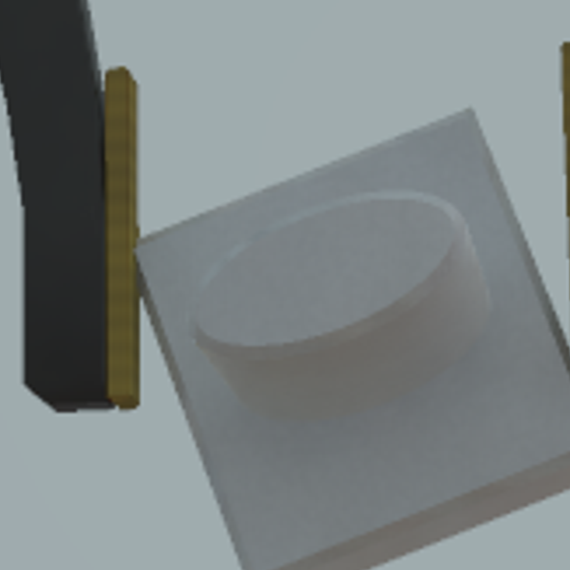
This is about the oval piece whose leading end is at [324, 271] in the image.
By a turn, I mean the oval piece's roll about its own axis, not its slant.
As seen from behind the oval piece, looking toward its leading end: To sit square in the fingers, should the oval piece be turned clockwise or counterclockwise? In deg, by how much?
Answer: 19 degrees counterclockwise

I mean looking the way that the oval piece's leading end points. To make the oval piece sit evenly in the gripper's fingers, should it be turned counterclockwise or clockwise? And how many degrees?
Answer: 19 degrees counterclockwise
